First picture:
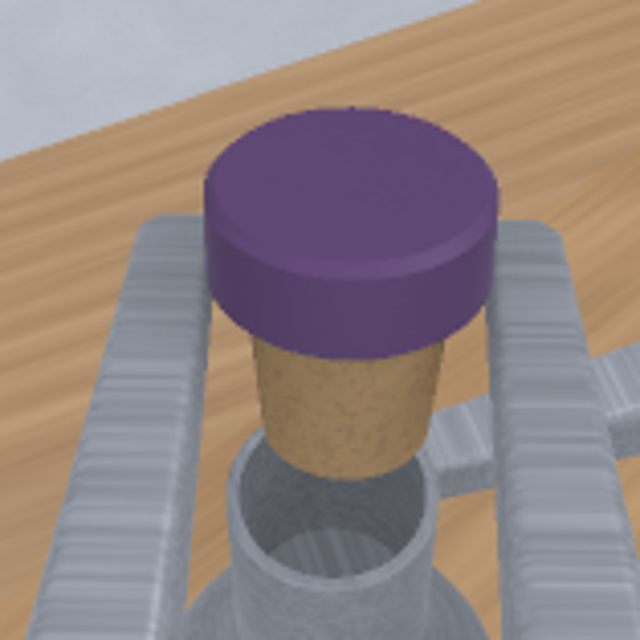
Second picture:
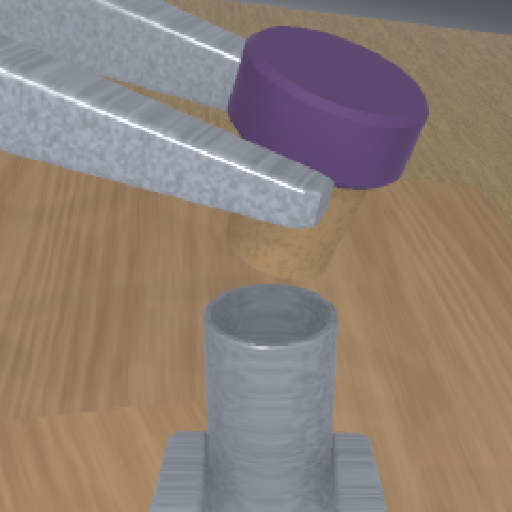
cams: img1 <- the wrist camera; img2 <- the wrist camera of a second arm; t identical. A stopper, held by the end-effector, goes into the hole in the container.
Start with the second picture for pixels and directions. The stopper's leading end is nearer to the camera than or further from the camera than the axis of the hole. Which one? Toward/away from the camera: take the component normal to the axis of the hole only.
Nearer
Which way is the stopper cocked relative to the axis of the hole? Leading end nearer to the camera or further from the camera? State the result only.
Further
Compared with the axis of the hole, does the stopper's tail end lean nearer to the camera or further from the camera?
Nearer
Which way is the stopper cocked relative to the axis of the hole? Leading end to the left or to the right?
Left
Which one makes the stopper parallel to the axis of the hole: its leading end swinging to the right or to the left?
Right
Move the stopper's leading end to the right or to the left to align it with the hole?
Left
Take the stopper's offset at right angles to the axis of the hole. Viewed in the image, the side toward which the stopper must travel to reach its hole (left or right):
Left
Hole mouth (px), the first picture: (332, 491)
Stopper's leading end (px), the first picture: (346, 421)
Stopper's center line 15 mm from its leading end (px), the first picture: (349, 295)
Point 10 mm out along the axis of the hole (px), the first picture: (333, 441)
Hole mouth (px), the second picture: (270, 313)
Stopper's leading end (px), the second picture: (277, 248)
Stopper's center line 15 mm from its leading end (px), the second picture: (310, 156)
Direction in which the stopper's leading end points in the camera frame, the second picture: [-0.31, 0.69, 0.65]
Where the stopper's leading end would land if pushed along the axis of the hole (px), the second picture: (276, 318)
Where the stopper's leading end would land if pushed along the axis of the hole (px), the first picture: (344, 480)
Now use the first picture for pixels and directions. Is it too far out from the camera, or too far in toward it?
Too far out from the camera, 1.3 mm.
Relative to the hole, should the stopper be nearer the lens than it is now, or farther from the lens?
Nearer
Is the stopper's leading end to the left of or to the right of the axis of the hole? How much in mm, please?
1.2 mm right
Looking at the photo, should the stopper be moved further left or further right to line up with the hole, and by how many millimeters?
Further left, 1.2 mm
